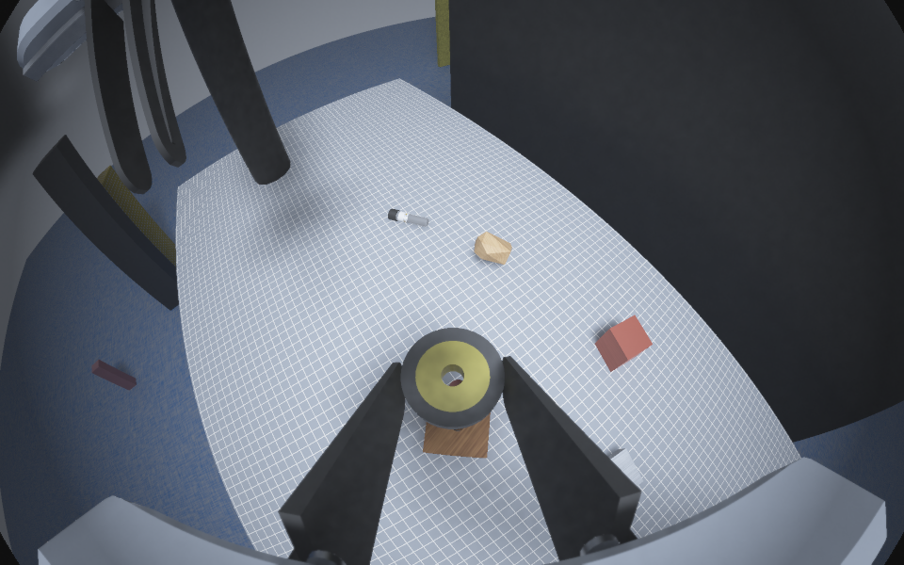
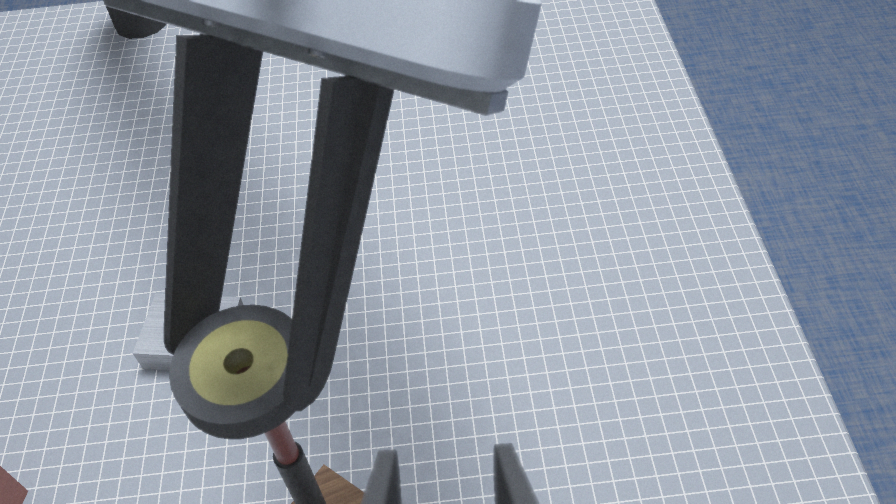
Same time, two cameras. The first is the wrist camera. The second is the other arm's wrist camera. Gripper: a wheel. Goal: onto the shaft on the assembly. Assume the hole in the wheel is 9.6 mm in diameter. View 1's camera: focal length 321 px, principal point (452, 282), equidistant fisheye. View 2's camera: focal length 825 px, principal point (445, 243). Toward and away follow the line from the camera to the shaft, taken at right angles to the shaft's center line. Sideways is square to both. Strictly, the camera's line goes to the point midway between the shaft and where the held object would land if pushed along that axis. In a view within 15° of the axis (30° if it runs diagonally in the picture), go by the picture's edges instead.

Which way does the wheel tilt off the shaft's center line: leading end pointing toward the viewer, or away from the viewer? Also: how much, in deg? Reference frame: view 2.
0.0 deg
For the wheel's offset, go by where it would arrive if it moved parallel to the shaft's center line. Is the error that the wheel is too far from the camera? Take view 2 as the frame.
No
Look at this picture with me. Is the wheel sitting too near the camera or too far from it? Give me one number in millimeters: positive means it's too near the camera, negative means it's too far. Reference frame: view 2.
+3.5 mm
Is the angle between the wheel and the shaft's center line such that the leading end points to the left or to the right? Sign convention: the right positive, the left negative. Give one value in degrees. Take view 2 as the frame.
0.0
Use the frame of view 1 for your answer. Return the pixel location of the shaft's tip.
(458, 388)
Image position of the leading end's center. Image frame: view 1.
(453, 381)
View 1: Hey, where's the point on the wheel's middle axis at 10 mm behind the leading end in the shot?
(452, 375)
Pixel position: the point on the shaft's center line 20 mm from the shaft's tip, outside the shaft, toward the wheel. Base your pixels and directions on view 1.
(458, 377)
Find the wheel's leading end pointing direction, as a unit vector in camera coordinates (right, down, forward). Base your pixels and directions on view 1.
[0.02, 0.52, 0.85]
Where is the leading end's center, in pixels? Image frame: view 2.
(247, 379)
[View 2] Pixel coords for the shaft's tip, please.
(248, 371)
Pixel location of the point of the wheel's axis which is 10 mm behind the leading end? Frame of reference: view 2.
(239, 362)
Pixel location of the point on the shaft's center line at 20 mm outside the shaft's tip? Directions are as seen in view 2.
(232, 338)
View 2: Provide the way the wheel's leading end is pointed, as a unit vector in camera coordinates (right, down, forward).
[0.06, 0.63, 0.77]
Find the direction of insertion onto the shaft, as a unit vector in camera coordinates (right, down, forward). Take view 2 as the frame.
[0.06, 0.63, 0.77]
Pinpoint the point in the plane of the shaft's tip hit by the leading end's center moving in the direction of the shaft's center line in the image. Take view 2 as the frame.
(248, 381)
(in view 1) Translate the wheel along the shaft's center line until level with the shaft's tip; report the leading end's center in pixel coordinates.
(453, 382)
